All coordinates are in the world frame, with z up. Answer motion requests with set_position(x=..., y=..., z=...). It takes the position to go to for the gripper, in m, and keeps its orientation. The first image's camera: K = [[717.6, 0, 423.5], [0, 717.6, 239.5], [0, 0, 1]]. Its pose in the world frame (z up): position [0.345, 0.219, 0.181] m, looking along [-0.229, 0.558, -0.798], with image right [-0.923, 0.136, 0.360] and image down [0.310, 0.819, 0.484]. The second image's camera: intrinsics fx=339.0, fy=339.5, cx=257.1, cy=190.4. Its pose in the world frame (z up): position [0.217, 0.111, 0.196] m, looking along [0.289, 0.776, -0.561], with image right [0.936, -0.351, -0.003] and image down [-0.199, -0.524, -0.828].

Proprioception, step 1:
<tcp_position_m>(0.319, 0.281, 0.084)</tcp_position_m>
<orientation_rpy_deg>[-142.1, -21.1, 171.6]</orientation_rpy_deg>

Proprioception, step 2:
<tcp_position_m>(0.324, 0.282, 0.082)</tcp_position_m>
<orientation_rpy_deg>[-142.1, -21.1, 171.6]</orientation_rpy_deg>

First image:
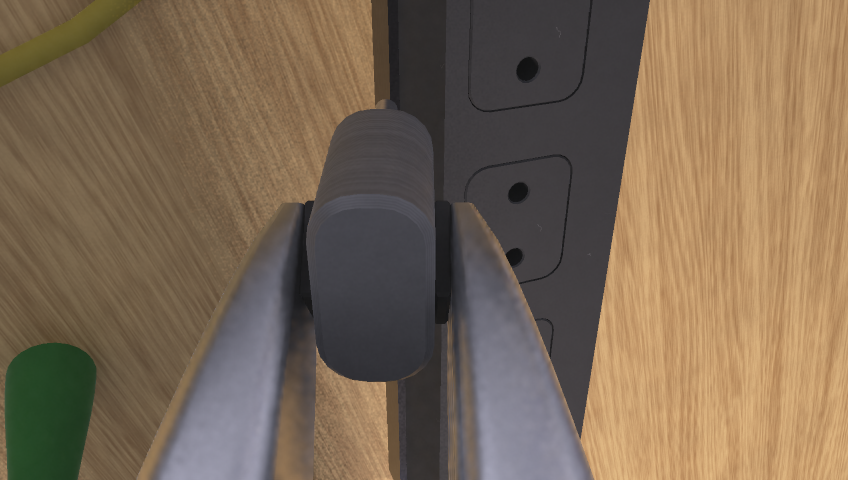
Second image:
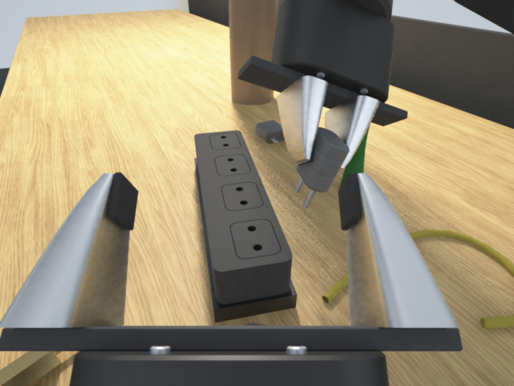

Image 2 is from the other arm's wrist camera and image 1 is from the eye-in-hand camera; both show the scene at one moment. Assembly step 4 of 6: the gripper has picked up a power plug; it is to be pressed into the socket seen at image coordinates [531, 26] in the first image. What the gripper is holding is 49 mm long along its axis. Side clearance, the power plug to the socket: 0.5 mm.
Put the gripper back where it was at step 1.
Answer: set_position(x=0.319, y=0.281, z=0.084)

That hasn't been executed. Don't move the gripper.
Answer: set_position(x=0.324, y=0.282, z=0.082)

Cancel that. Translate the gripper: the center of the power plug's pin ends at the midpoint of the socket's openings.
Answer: set_position(x=0.284, y=0.269, z=0.070)
